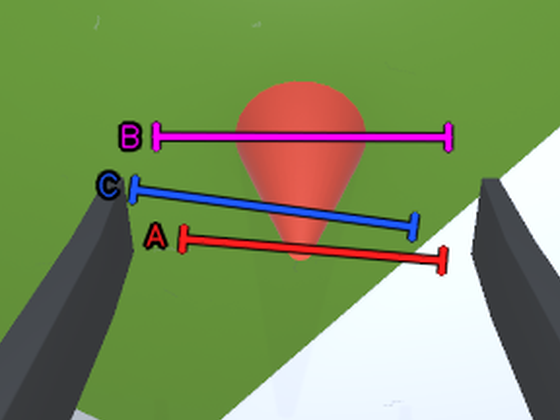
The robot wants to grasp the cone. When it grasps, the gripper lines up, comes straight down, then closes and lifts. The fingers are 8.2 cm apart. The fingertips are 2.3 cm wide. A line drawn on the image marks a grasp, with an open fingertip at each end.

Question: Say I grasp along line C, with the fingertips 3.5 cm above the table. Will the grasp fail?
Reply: No.
